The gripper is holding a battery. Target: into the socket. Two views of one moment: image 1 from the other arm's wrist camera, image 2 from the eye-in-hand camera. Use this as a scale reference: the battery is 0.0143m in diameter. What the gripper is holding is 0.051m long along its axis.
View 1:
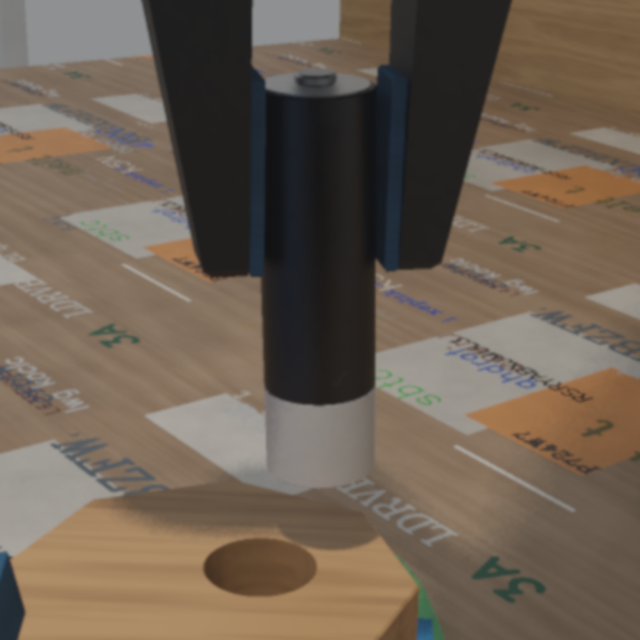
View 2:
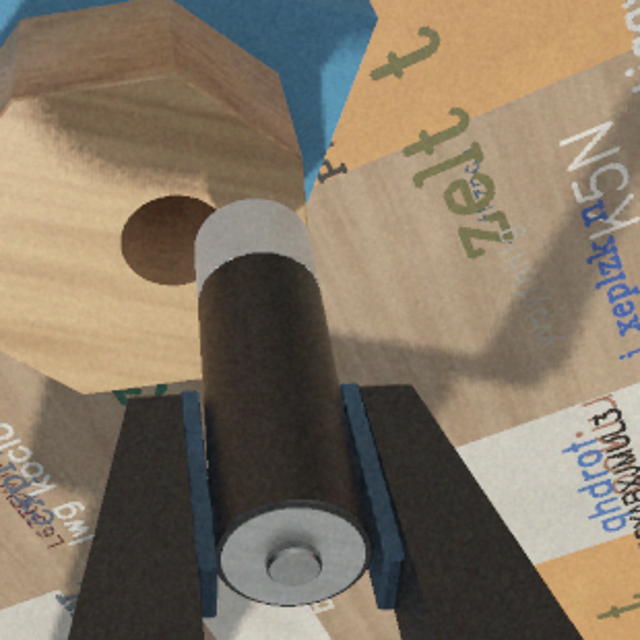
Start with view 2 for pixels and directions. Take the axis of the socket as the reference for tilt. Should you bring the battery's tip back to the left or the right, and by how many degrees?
The left, 2.0°
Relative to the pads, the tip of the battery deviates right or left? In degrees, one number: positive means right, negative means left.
2.1
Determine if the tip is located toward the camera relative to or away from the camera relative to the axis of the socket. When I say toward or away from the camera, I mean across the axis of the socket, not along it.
Toward
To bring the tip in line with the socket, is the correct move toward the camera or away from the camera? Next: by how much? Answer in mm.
Away, 5.0 mm
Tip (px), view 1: (321, 465)
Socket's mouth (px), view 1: (260, 566)
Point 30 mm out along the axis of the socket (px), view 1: (262, 352)
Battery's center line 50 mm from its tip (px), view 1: (315, 83)
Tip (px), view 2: (251, 246)
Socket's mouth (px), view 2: (174, 241)
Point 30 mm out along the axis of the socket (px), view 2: (189, 388)
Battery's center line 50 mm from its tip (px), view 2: (293, 558)
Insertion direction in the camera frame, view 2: [-0.02, -0.60, 0.80]
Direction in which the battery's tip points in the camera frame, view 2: [0.01, -0.59, 0.80]
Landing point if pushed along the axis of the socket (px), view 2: (242, 199)
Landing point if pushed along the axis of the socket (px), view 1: (319, 536)
